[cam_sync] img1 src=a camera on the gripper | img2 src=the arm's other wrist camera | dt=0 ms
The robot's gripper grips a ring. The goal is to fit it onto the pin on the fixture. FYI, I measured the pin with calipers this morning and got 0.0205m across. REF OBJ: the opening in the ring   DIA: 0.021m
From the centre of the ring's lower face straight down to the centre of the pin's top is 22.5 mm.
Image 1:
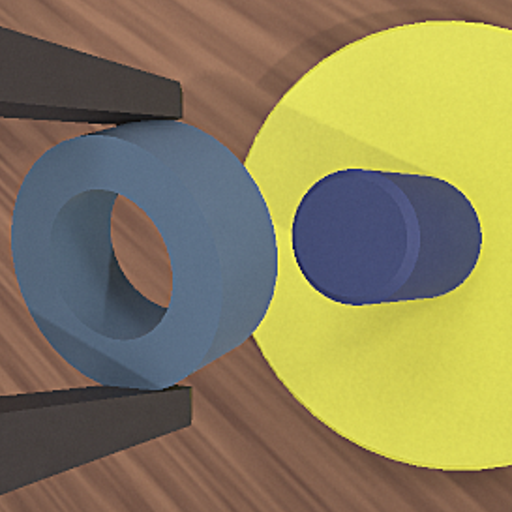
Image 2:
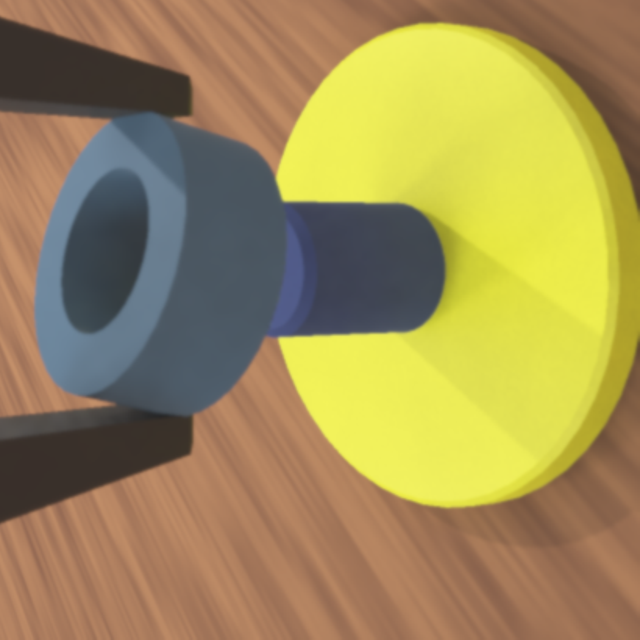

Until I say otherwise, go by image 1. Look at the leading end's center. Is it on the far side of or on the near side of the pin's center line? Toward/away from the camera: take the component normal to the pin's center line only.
far side
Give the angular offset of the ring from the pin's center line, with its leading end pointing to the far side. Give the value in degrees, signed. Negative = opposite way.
0
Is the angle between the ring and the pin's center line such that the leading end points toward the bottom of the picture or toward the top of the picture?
up
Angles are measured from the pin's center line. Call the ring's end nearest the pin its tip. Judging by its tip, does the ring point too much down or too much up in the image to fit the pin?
up
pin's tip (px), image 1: (348, 236)
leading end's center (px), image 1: (167, 240)
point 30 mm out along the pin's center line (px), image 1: (239, 237)
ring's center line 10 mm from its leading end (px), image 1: (126, 257)
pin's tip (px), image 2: (265, 269)
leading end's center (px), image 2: (198, 275)
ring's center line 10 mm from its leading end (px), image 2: (131, 257)
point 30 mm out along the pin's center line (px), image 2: (85, 271)
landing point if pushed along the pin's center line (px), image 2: (340, 273)
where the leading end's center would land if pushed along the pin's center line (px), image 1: (250, 239)
